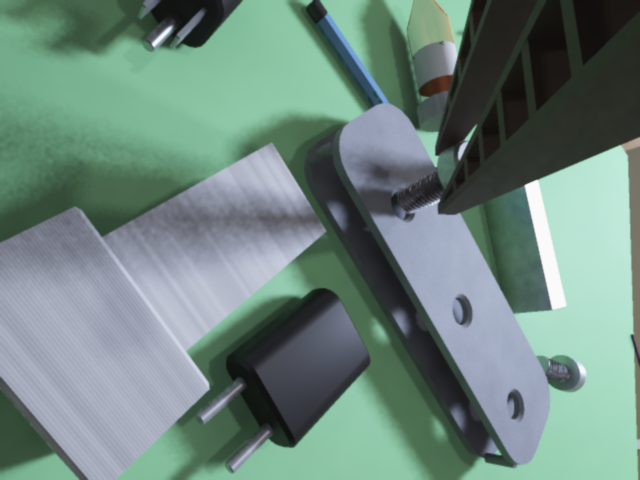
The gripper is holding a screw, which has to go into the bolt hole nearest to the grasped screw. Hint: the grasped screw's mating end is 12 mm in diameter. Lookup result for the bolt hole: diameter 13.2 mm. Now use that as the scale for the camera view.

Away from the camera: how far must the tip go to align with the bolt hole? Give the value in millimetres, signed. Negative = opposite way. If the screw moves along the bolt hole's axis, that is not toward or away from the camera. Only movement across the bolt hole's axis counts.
+1.7
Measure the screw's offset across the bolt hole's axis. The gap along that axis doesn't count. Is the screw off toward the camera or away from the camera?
toward the camera
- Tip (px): (406, 201)
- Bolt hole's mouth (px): (403, 205)
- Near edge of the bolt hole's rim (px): (394, 208)
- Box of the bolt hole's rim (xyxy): [393, 191, 413, 219]
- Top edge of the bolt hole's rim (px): (398, 191)
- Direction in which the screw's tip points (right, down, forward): [-0.54, 0.27, 0.80]
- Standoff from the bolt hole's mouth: 3.4 mm
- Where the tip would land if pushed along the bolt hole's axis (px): (400, 203)
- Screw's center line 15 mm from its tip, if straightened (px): (434, 191)
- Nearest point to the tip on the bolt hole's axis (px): (409, 202)
